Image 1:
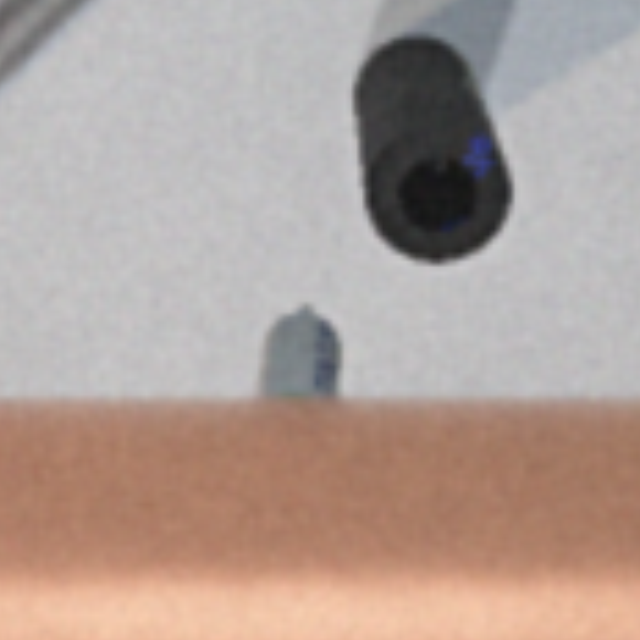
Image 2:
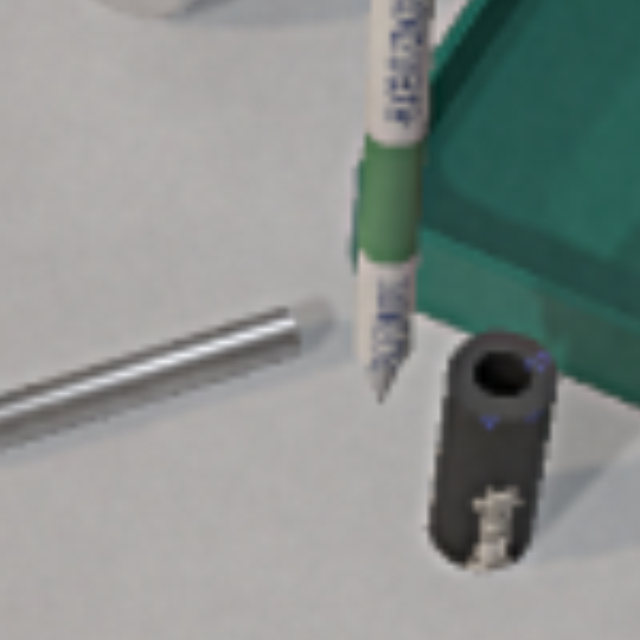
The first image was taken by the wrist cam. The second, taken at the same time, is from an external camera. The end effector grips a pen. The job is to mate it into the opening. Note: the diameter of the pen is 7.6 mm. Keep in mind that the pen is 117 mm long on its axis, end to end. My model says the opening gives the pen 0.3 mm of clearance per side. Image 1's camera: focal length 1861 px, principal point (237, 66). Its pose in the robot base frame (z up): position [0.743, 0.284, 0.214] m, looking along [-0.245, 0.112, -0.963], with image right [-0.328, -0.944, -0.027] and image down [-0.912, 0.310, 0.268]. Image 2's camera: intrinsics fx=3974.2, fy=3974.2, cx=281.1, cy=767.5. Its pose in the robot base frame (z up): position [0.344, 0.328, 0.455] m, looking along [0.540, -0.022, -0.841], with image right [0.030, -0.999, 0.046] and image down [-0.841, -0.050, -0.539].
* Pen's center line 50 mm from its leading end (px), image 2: (394, 136)
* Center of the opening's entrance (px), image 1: (438, 194)
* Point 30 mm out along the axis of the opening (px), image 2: (524, 228)
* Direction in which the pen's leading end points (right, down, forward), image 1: [0.07, -0.23, 0.97]
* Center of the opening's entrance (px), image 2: (502, 374)
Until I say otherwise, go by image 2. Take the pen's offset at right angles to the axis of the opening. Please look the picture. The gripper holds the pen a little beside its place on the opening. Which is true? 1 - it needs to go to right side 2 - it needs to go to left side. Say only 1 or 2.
1
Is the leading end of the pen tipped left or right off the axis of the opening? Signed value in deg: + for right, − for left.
+2
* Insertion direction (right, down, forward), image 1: [0.03, -0.27, 0.96]
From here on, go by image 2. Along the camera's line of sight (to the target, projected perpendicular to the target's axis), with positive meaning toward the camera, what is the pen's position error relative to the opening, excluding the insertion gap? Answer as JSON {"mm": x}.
{"mm": 8.4}
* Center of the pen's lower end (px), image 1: (306, 307)
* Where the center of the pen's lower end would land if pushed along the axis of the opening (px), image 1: (305, 302)
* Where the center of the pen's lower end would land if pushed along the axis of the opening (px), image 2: (379, 408)
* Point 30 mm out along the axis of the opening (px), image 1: (465, 310)
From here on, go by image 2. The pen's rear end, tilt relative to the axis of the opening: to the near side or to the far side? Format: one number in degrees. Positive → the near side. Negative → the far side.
-3
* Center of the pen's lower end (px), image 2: (379, 402)
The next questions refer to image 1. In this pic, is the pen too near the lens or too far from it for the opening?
Too far
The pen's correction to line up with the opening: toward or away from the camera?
Toward
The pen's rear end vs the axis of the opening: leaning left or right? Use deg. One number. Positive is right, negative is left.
-2
